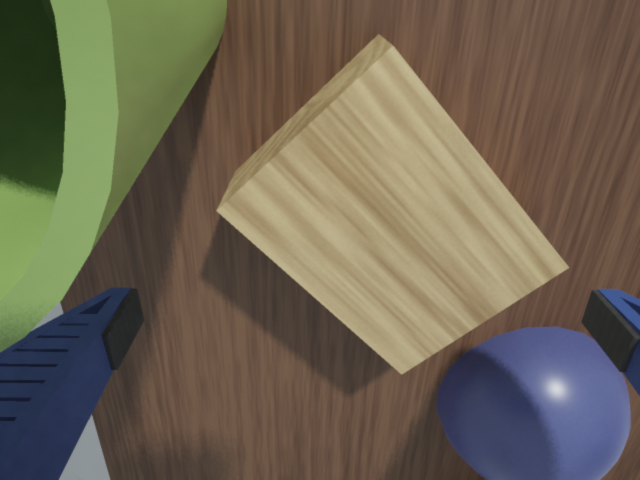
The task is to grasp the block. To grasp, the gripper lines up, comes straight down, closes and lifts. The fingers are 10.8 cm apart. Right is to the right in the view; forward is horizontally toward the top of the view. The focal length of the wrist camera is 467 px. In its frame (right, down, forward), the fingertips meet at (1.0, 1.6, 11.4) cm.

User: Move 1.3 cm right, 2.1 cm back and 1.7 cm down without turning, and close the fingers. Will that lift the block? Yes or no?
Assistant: No

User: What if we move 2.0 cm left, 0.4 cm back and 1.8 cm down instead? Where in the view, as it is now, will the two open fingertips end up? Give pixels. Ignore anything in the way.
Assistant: (94, 277) and (478, 278)

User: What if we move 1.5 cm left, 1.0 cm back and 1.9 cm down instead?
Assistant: (118, 292) and (491, 293)
